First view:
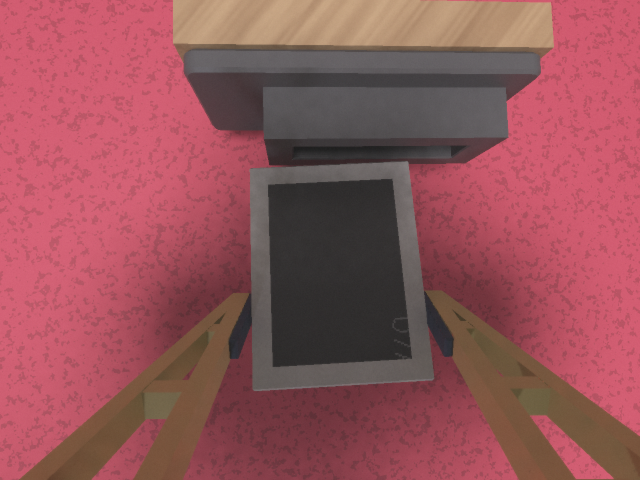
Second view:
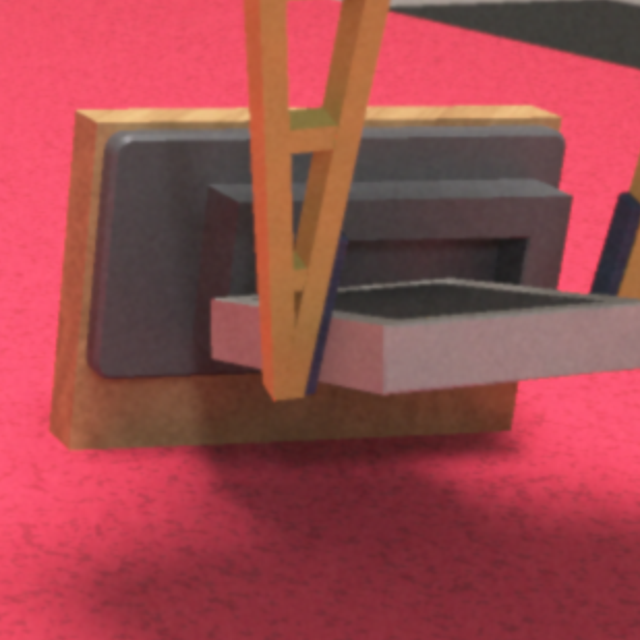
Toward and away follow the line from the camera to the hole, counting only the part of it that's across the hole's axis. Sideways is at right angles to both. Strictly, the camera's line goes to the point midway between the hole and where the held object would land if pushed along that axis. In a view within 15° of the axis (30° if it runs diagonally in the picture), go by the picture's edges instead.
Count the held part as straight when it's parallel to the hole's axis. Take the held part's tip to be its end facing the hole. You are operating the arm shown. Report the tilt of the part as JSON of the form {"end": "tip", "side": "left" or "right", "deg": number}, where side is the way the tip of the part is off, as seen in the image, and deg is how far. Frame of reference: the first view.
{"end": "tip", "side": "left", "deg": 3}
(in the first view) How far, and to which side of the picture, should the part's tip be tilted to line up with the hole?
3° to the right
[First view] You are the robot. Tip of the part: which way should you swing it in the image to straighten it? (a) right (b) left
a
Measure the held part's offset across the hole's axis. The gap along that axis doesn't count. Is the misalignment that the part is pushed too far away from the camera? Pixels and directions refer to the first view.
Yes
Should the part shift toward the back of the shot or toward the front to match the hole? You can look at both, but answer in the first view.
Toward the front
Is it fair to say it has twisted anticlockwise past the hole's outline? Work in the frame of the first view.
Yes
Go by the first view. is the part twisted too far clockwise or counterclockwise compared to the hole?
counterclockwise
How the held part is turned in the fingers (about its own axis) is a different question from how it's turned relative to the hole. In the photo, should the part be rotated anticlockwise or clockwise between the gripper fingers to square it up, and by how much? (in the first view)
It should be rotated 2° anticlockwise between the fingers.
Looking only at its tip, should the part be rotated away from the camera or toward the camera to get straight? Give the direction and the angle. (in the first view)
Toward the camera, 11°
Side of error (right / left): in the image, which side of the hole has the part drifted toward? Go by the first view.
Left
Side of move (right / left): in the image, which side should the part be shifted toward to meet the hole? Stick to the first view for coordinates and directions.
Right
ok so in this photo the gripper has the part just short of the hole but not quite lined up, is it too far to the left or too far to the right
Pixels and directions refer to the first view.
too far to the left
